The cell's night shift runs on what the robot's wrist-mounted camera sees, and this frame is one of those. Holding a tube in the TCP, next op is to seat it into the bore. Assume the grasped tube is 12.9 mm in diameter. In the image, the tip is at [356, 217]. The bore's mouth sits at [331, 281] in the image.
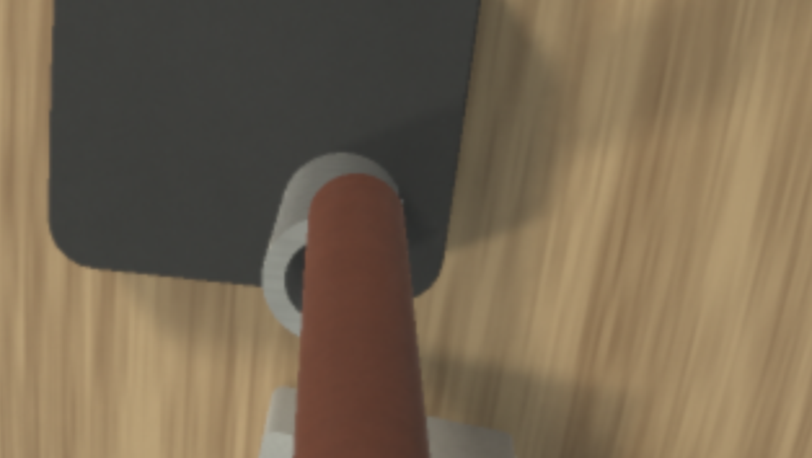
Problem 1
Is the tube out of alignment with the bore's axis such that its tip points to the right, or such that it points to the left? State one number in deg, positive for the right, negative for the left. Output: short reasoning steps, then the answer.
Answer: Tip at [356, 217]
50 mm back along its center line: [360, 419]
If it were straight, that would be at [335, 394]
The difference has a component of 28.7 px to the right
At about 10.18 px/mm, that's 28.7 / 10.18 = 2.8 mm
Its back end leans asin(2.8 / 50) = 3° that way, so its tip points to the left
Answer: -3
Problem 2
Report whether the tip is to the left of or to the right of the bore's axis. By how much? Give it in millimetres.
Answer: 2.2 mm right
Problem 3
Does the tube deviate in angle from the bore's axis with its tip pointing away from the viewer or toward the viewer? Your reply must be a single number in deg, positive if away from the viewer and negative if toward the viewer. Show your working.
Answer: If it were straight, the tube would be seen about 20° from end-on
It's seen about 23° from end-on
Its back end leans 23 - 20 = 3° away from the viewer, so its tip points toward the viewer
Answer: -3
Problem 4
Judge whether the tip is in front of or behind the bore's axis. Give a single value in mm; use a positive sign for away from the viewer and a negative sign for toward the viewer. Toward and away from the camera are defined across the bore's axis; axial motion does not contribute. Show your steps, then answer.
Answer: Tip at [356, 217], bore at [331, 281]
Gap along the axis ≈ 1.8 mm
Pushed straight in, it lands at [356, 213]
Its miss has a component of 71.4 px toward the viewer
Scale that way ≈ 6.73 px/mm
Offset = 71.4 / 6.73 = 10.6 mm
Answer: -10.6
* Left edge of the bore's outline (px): [284, 275]
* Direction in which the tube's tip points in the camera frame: [-0.04, -0.50, 0.87]
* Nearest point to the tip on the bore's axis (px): [330, 286]
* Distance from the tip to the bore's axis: 10.8 mm
